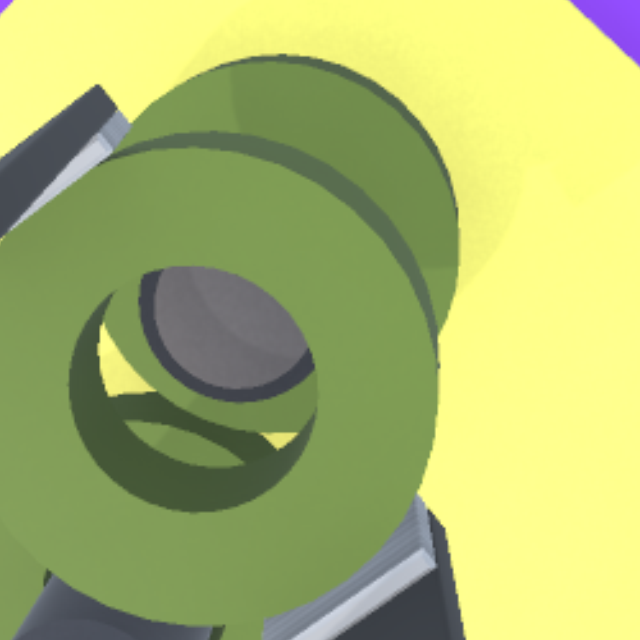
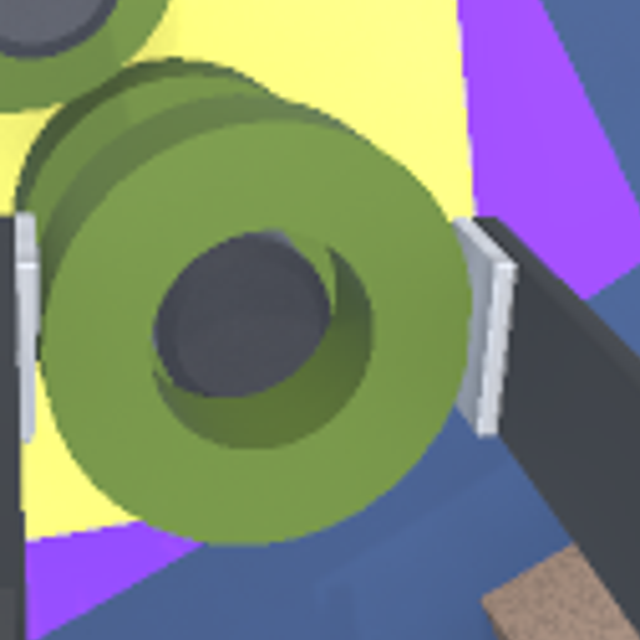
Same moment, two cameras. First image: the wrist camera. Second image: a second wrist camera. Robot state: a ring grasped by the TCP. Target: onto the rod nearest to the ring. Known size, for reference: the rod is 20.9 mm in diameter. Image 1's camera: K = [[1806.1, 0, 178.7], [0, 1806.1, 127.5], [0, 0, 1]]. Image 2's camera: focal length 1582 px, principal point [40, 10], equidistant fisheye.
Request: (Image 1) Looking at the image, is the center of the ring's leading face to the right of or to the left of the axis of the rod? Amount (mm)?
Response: left, 2.1 mm
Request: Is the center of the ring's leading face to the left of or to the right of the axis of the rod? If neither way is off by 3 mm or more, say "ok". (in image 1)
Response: ok
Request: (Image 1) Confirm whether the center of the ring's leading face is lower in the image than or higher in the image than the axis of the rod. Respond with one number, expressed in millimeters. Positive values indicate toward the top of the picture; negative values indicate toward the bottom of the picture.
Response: -4.5
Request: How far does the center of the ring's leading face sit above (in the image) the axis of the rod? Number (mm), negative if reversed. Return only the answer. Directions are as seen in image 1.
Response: -4.5
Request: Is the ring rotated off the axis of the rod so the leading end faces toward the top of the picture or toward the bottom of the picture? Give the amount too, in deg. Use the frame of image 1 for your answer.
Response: 0.0 degrees
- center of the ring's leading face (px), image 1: [212, 354]
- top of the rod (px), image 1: [235, 308]
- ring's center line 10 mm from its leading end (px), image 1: [199, 377]
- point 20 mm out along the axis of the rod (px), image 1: [209, 352]
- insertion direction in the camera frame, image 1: [0.15, -0.10, 0.98]
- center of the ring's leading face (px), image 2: [233, 298]
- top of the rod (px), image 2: [248, 332]
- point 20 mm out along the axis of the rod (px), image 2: [290, 395]
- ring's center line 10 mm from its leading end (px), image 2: [253, 327]
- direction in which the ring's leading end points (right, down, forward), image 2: [-0.09, -0.13, 0.99]
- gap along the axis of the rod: 1.3 mm
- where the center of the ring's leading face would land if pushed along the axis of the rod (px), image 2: [230, 294]
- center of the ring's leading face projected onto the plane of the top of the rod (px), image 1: [214, 351]
